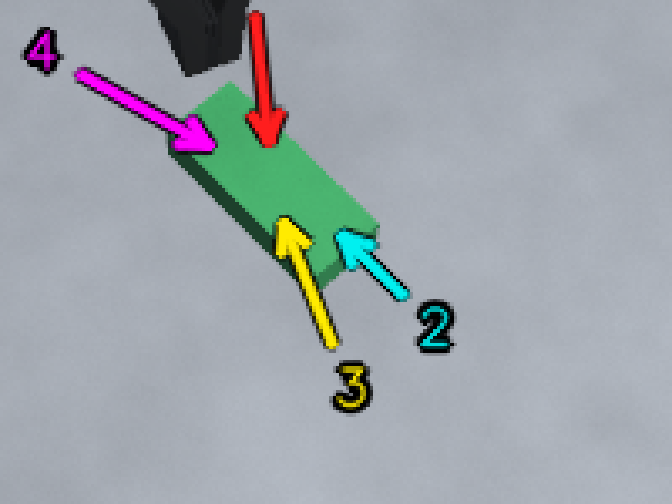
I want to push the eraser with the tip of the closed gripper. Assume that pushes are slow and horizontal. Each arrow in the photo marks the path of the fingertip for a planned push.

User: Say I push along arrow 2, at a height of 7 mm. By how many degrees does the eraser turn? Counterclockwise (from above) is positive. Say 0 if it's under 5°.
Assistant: 0
